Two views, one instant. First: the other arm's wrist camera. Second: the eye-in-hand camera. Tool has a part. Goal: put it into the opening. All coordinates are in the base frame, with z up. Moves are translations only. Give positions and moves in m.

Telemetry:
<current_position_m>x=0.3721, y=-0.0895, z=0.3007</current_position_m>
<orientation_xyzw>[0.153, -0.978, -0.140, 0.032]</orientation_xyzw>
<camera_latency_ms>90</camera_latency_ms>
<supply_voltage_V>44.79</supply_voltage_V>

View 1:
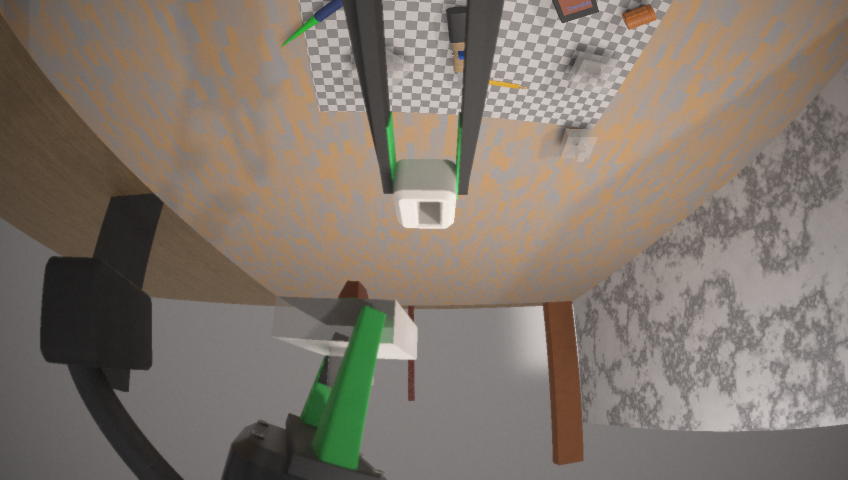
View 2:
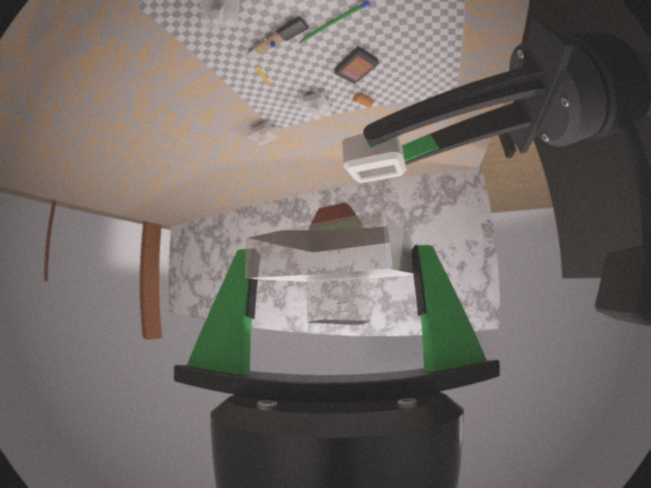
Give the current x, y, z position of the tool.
x=0.3721, y=-0.0895, z=0.3007
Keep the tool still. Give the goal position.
x=0.3721, y=-0.0895, z=0.3007
